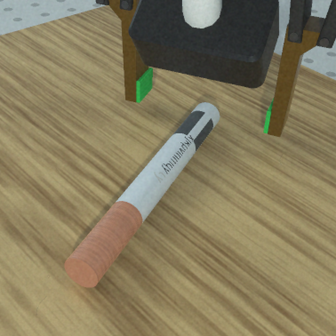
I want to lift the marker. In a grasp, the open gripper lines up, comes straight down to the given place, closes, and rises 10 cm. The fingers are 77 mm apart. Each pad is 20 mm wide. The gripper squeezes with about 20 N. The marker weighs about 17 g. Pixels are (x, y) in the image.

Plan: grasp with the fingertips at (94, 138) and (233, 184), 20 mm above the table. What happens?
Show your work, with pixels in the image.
Way in: clear.
Between the pads: nothing. They close 4 mm short of it.
Answer: The fingers miss it, and close on air.
